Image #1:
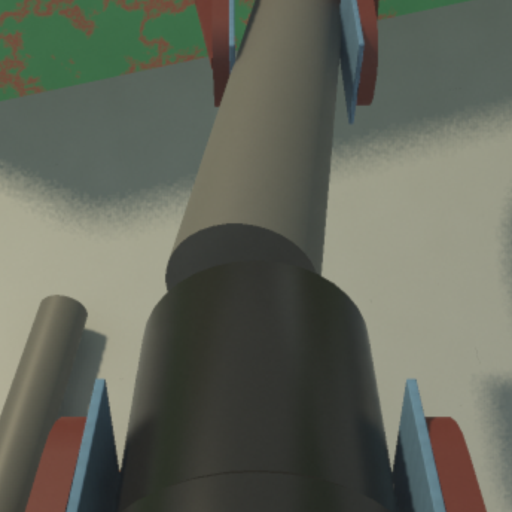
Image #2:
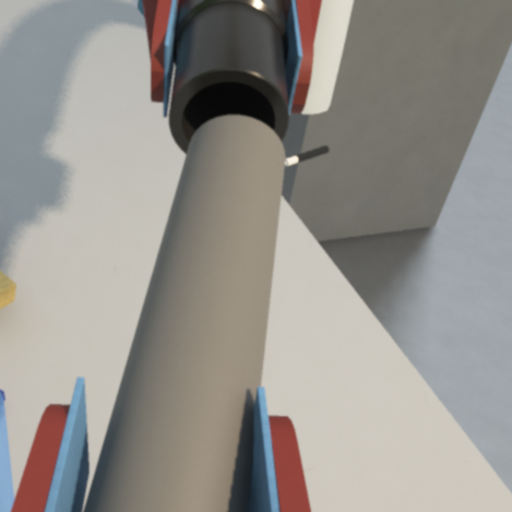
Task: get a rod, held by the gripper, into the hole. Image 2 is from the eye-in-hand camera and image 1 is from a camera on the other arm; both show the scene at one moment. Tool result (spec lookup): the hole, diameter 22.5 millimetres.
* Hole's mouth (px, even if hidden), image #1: [256, 349]
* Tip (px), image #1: [242, 287]
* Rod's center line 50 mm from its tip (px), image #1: [275, 121]
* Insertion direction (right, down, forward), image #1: [0.00, 0.59, -0.81]
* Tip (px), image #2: [236, 157]
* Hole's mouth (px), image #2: [228, 123]
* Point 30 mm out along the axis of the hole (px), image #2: [226, 209]
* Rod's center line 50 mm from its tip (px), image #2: [201, 333]
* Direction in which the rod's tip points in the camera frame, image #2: [0.17, -0.74, 0.66]
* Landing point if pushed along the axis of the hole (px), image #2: [236, 123]
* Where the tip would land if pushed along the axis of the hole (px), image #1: [240, 348]

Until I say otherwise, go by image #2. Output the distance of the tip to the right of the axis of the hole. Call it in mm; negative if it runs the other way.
2.0

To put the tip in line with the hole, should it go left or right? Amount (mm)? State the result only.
Left, 2.0 mm

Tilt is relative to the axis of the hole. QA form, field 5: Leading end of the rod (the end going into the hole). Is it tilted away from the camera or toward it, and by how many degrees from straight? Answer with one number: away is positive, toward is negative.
2°

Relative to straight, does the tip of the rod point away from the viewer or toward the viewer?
away

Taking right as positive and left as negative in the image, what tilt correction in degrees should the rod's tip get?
-6°

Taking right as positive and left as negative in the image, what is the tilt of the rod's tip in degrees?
6°
